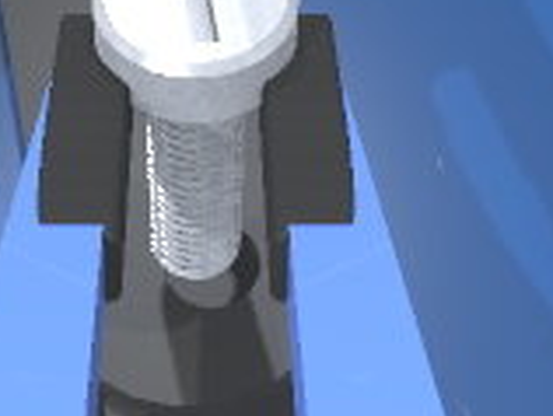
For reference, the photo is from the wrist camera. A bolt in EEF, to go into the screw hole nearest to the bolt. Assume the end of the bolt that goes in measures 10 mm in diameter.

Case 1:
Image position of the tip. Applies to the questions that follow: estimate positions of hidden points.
(196, 242)
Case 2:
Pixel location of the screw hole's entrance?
(213, 264)
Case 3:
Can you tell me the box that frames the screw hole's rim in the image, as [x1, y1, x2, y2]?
[165, 223, 260, 307]
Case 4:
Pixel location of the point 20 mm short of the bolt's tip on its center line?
(196, 130)
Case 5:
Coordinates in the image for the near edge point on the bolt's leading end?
(200, 280)
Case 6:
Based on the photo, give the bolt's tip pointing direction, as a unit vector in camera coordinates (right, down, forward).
[0.00, 0.74, 0.67]
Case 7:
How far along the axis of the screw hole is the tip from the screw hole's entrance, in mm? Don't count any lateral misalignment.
5.0 mm
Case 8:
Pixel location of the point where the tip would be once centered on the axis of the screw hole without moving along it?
(210, 239)
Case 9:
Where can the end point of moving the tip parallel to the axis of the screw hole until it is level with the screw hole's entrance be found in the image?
(199, 266)
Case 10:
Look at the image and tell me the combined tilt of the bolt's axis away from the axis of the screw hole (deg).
4
